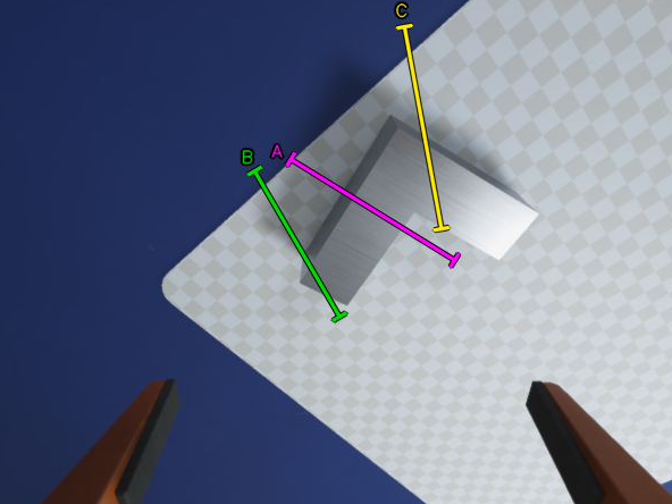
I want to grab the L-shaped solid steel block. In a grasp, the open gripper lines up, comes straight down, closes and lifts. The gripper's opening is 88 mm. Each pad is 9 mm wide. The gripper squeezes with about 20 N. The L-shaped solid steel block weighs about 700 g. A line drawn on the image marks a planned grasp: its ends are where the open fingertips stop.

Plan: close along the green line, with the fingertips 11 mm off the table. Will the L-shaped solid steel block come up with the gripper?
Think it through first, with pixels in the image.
Open fingertips: (254, 171) and (339, 316)
Way in: clear.
The fingers overlap it by 16 mm from their tips.
They meet a corner or a slope.
That's too steep for friction to hold.
Answer: No
